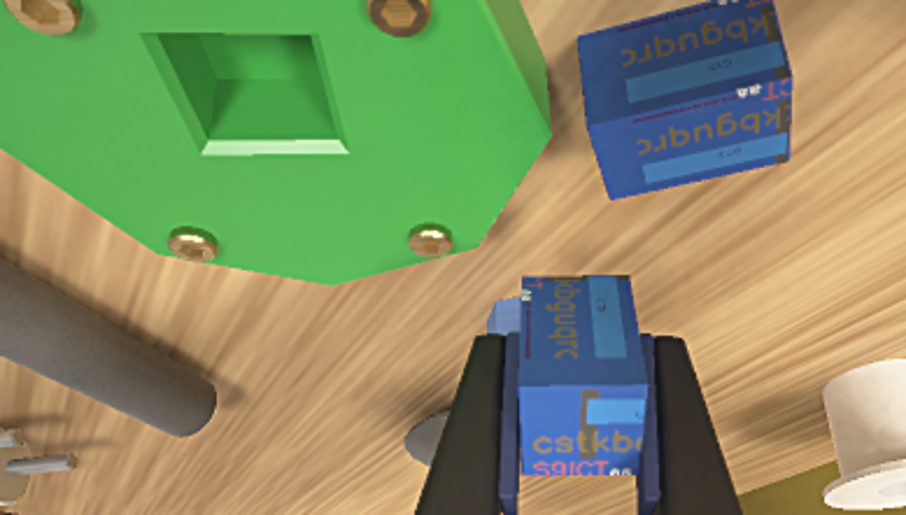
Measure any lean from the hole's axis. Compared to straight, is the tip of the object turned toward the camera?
No
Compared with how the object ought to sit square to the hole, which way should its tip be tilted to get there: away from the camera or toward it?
Toward it
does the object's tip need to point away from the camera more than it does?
no
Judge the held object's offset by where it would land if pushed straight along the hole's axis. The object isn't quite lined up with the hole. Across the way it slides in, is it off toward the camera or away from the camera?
away
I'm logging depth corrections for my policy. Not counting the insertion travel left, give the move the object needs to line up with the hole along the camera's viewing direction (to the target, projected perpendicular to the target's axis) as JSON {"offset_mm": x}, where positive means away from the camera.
{"offset_mm": -27.1}
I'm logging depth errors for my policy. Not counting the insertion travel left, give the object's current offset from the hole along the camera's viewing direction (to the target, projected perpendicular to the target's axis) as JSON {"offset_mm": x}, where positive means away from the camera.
{"offset_mm": 27.1}
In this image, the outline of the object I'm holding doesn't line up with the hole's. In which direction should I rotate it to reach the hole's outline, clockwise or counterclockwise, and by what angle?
Clockwise, 3°.
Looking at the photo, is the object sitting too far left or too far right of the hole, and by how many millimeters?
Too far right, 41.5 mm
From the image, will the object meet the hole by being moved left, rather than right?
Yes
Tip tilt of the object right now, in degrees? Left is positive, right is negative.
-6°
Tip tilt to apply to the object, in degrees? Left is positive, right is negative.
+6°
